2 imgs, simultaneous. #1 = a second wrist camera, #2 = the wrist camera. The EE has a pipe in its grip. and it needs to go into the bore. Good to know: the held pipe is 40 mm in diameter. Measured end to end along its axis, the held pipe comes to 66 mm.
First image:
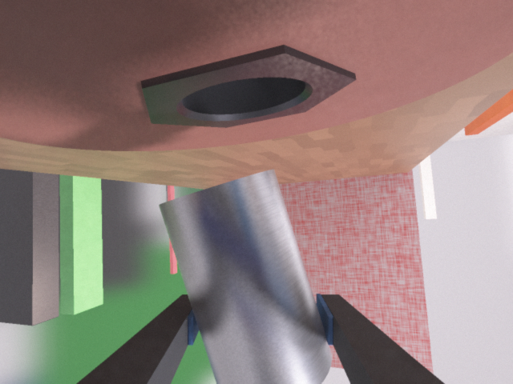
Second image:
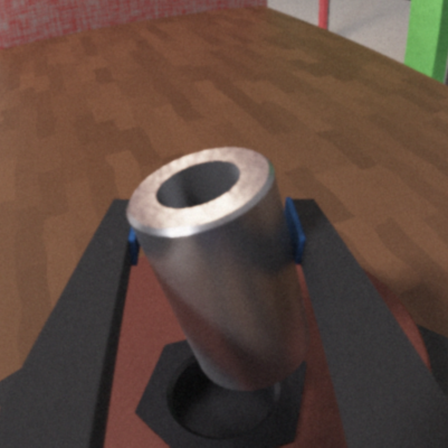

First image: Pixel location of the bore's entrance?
(245, 103)
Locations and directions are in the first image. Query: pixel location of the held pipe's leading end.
(218, 186)
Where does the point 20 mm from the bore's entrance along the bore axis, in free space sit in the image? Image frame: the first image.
(254, 162)
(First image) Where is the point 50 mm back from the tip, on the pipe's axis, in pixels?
(261, 324)
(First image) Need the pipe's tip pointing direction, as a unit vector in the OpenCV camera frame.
[-0.30, -0.95, -0.02]
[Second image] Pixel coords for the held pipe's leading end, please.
(253, 342)
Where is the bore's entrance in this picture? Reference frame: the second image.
(222, 389)
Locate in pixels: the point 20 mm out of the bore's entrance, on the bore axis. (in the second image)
(217, 360)
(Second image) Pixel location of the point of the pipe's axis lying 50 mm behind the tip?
(214, 232)
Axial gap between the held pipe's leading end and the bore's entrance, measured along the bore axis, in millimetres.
26.2 mm
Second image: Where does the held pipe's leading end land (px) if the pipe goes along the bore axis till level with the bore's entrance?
(256, 382)
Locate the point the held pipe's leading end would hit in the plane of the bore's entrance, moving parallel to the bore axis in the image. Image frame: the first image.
(206, 110)
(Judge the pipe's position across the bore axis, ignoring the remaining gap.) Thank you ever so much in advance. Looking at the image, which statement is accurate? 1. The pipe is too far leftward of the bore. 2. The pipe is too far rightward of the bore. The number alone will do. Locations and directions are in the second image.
2
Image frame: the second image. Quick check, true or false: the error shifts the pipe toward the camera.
False
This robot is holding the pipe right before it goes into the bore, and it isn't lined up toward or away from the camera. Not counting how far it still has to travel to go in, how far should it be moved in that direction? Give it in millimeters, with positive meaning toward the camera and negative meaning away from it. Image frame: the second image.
+1.3 mm
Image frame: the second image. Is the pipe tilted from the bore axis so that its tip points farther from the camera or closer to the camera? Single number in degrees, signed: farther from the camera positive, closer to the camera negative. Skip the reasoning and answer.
-1
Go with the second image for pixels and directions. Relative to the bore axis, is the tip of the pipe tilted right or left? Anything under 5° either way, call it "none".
Right
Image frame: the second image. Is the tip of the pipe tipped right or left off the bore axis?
Right
